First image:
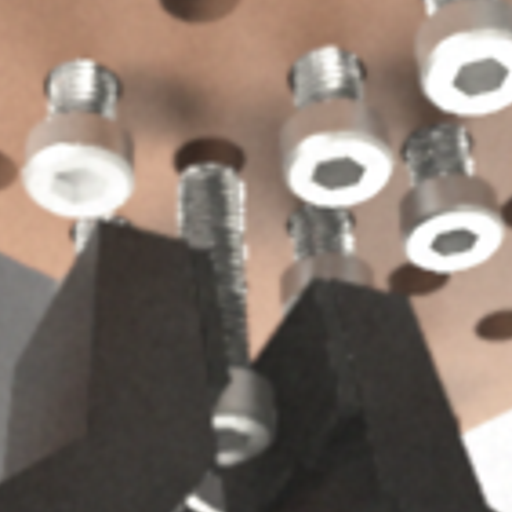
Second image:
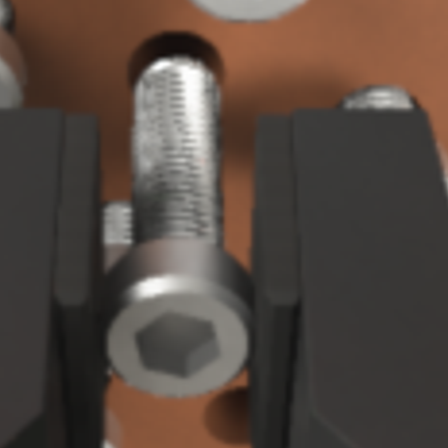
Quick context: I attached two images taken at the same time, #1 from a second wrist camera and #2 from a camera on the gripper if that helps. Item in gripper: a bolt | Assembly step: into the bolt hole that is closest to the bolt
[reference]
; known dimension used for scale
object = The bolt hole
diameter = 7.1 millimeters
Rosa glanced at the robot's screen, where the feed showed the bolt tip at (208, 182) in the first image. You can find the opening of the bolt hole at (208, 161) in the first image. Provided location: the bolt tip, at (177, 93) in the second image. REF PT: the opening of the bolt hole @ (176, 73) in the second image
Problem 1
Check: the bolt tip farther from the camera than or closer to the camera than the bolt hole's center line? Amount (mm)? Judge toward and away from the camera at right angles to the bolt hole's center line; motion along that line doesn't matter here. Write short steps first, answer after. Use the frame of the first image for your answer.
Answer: The first image: tip at (208, 182), bolt hole at (208, 161)
The second image: tip at (177, 93), bolt hole at (176, 73)
Let g be the gap along the axis, d the offset away from the first image's camera, and s the offset to the right in the first image
s ≈ -0.1 mm
In the first image it looks 2.0 mm out along the axis: 0.77 g + 0.64 d = 2.0
In the second image it looks 1.4 mm out along the axis: 0.52 g - 0.75 d + 0.4 s = 1.4
Solving: g = 2.7 mm, d = -0.1 mm
Answer: closer, 0.1 mm
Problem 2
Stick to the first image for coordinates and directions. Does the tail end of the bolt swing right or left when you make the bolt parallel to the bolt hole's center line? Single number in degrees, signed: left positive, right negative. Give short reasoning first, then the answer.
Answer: Tip at (208, 182)
20 mm back along its center line: (216, 367)
If it were straight, that would be at (216, 367)
The difference has a component of 0.0 px left
At about 11.91 px/mm, that's 0.0 / 11.91 = 0.0 mm
Its tail end leans asin(0.0 / 20) = 0° that way
Answer: 0
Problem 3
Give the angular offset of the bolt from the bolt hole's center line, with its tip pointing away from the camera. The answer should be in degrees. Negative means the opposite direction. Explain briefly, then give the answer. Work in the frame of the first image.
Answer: If it were straight, the bolt would be seen about 51° from end-on
It's seen about 51° from end-on
Its tail end leans 51 - 51 = 0°
Answer: 0
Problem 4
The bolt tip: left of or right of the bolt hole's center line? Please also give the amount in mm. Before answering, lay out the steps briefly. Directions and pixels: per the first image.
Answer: Tip at (208, 182), bolt hole at (208, 161)
Gap along the axis ≈ 2.6 mm
Pushed straight in, it lands at (208, 160)
Its miss has a component of 0.8 px left
Scale that way ≈ 10.6 px/mm
Offset = 0.8 / 10.6 = 0.1 mm
Answer: left, 0.1 mm
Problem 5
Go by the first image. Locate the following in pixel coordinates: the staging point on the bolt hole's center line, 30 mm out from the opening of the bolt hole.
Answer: (220, 444)
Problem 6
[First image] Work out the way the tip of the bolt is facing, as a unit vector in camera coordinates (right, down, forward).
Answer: [-0.02, -0.66, 0.75]
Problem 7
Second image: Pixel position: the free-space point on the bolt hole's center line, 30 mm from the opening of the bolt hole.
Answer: (175, 348)
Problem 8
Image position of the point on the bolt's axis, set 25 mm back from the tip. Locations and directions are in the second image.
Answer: (177, 322)
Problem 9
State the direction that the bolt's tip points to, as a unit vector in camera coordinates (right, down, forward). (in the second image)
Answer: [0.00, -0.64, 0.77]
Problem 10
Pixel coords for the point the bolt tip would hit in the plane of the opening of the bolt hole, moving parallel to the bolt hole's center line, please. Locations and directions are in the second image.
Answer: (177, 73)
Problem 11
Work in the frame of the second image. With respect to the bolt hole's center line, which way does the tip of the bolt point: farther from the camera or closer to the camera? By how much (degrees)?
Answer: 0°
